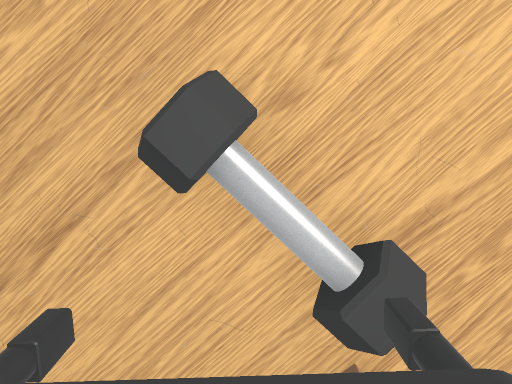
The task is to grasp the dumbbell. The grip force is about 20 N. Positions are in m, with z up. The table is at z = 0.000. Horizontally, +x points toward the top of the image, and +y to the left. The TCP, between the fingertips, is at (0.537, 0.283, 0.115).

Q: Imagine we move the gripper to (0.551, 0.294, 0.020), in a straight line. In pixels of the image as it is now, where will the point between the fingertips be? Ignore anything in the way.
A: (218, 221)

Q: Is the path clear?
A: No.

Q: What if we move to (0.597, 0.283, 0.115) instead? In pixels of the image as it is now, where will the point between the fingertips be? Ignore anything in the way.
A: (227, 149)

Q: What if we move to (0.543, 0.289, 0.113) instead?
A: (214, 302)
